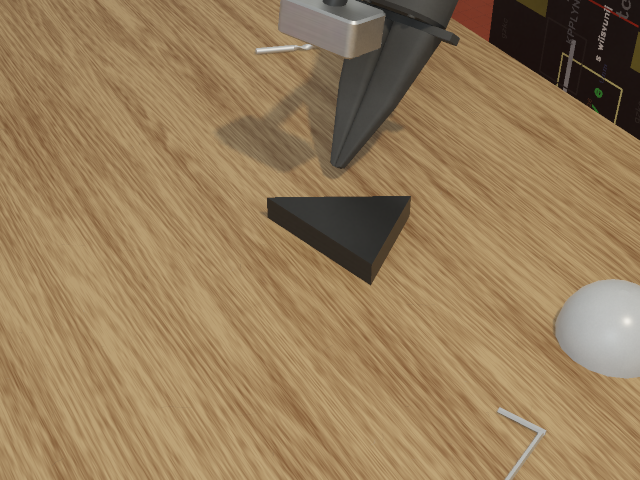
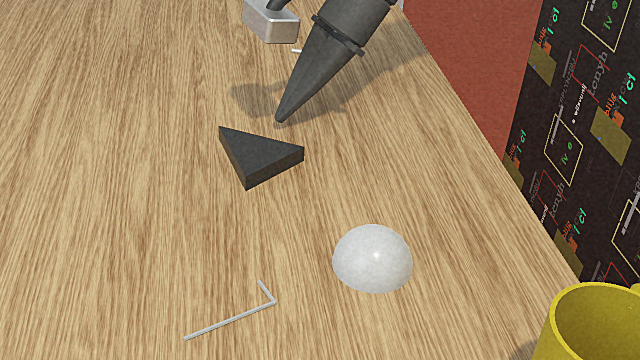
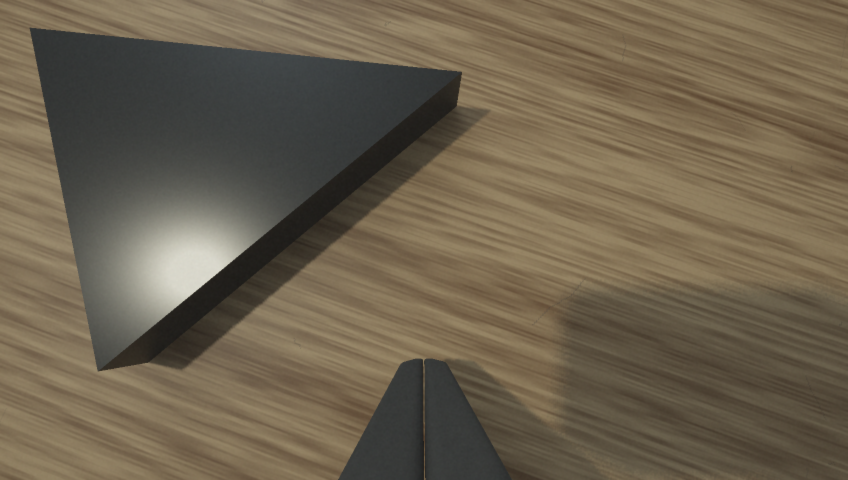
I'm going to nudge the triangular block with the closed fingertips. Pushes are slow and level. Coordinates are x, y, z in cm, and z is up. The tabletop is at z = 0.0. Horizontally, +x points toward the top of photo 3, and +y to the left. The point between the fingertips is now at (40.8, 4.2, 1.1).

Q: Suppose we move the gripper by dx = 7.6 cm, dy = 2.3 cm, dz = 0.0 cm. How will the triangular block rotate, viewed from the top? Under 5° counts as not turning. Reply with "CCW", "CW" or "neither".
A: CCW

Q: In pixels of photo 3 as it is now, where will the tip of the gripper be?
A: (318, 20)

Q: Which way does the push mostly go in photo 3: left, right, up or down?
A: up
